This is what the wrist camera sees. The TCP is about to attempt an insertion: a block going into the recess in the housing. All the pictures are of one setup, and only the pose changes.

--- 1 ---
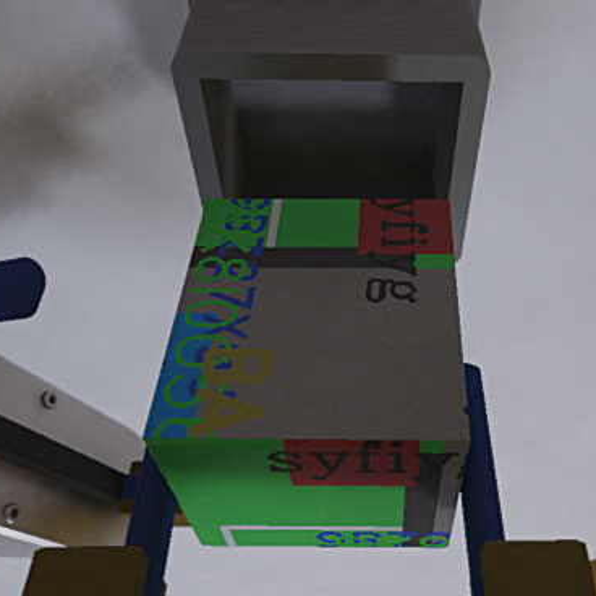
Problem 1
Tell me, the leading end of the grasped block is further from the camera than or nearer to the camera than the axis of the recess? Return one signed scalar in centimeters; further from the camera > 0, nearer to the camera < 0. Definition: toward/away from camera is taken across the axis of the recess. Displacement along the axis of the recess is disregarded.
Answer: 0.72
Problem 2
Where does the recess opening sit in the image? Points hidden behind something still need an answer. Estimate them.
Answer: (335, 175)

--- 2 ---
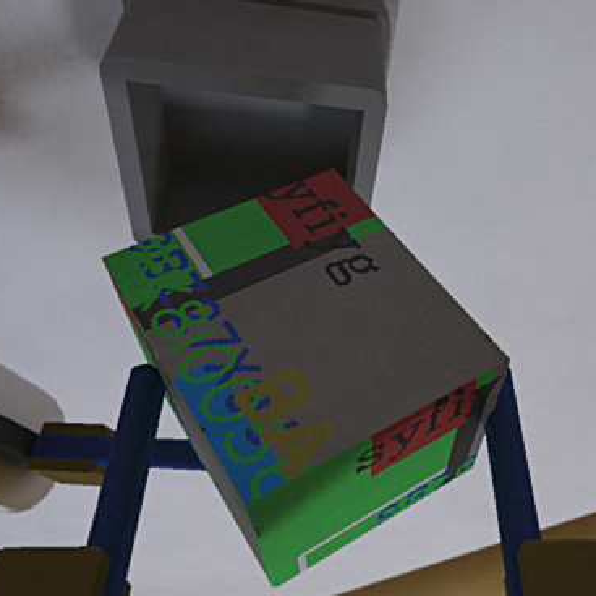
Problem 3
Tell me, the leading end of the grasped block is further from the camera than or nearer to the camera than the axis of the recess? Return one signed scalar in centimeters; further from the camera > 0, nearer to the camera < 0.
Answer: -0.74
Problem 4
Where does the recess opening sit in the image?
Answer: (249, 177)

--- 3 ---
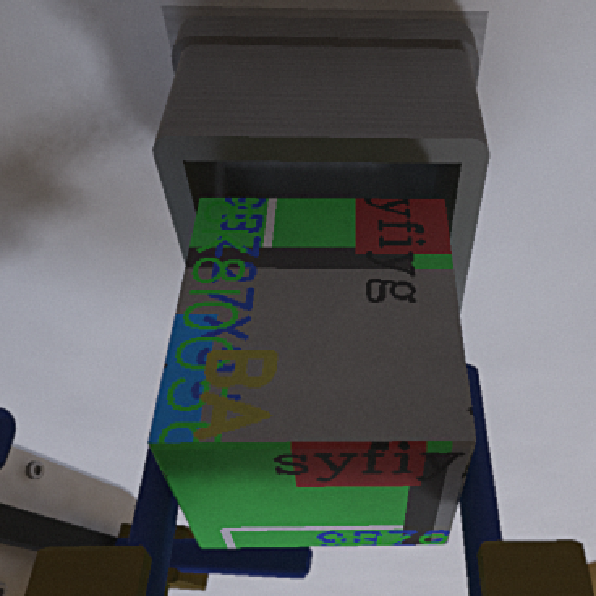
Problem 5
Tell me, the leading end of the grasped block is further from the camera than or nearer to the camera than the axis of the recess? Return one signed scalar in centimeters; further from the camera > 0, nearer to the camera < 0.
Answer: 0.00
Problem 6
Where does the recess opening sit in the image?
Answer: (327, 249)

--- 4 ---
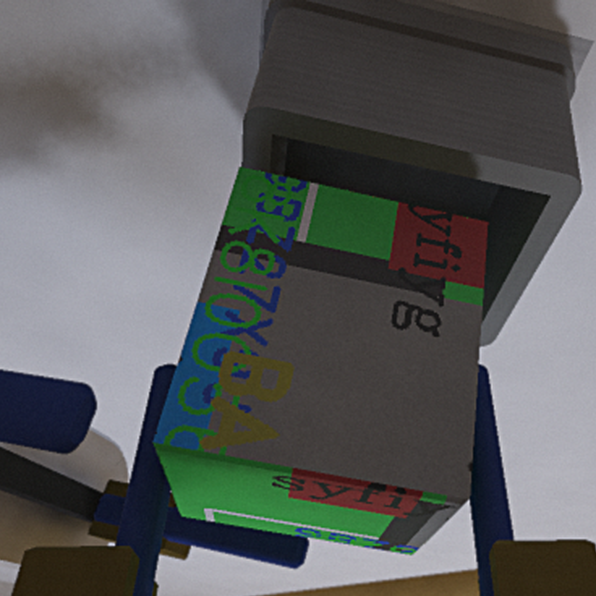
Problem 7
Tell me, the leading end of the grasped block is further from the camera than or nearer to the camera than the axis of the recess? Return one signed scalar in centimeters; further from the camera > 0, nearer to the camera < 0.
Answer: -0.10
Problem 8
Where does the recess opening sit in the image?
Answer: (390, 249)

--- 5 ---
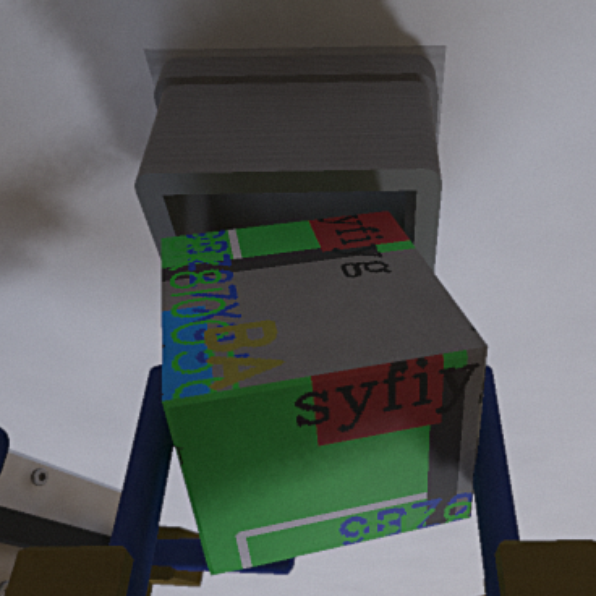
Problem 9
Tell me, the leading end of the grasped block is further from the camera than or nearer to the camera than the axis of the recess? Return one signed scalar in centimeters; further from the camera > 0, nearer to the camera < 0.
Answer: -0.26
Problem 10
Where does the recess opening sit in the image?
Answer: (300, 269)

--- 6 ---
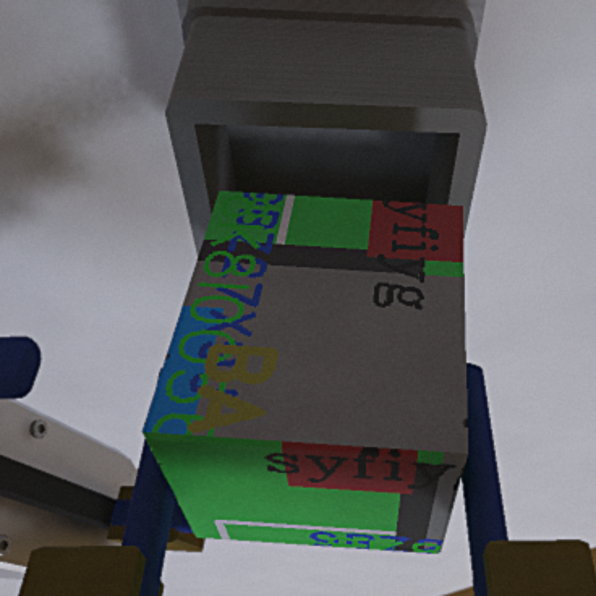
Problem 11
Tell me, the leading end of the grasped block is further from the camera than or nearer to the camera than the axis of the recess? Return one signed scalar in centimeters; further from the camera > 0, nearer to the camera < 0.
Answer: 0.00
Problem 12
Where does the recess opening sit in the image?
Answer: (329, 216)

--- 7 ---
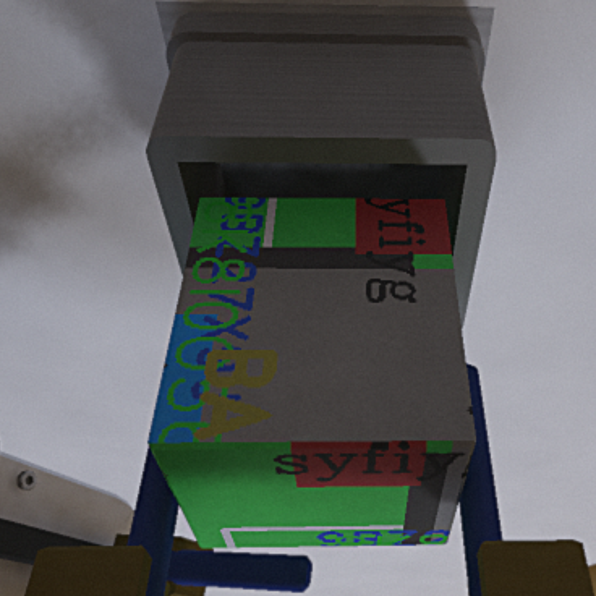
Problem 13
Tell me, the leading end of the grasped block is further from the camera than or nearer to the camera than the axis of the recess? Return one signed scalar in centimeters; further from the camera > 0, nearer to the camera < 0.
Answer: 0.29
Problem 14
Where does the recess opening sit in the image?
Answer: (328, 253)

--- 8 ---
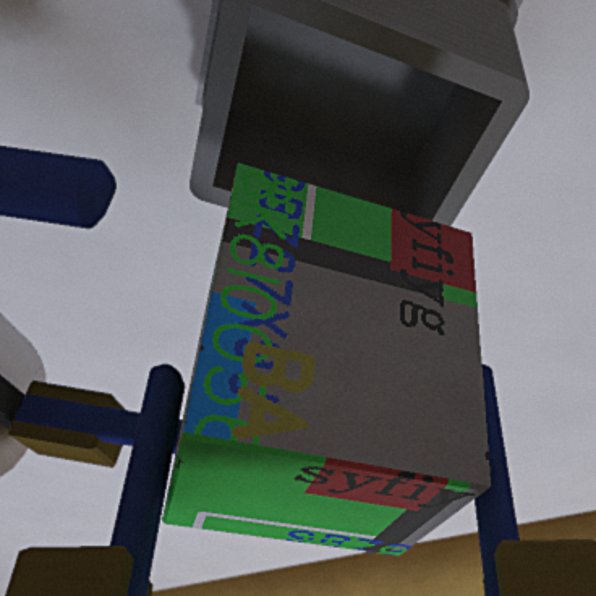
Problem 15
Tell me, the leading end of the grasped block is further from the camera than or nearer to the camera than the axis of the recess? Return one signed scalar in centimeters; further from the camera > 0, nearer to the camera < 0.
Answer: 0.91
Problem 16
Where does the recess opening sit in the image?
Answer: (348, 146)
